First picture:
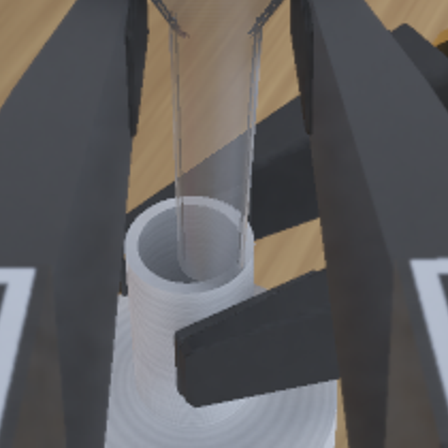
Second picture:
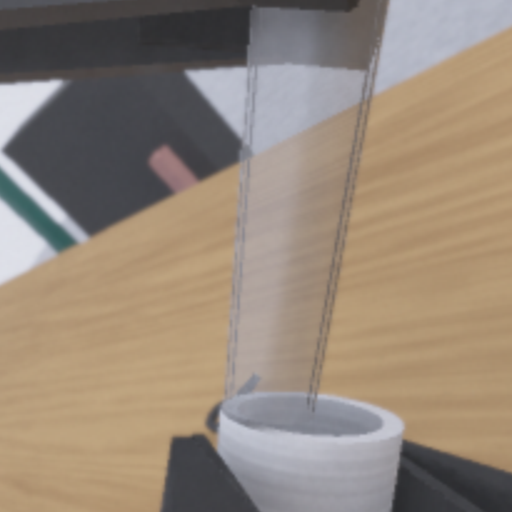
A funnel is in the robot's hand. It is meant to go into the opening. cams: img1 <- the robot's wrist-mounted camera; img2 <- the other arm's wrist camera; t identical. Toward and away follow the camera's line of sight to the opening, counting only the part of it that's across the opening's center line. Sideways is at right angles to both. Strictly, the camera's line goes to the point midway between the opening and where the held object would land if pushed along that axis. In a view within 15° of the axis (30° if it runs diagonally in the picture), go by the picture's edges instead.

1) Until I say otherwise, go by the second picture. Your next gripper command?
Tilt the funnel's tail end 2° further from the camera, pivoting on its leading end. Move the funnel 5 mm to the right and 3 mm further from the camera. Then guide it straight in.
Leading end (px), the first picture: [211, 258]
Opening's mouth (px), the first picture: [189, 242]
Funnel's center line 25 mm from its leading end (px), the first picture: [213, 146]
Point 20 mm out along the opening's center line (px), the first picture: [186, 158]
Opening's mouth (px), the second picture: [308, 414]
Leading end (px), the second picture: [267, 409]
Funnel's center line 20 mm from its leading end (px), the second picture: [287, 256]
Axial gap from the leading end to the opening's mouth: 1 mm
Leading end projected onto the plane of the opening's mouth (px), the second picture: [267, 416]
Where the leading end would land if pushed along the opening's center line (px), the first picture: [211, 262]
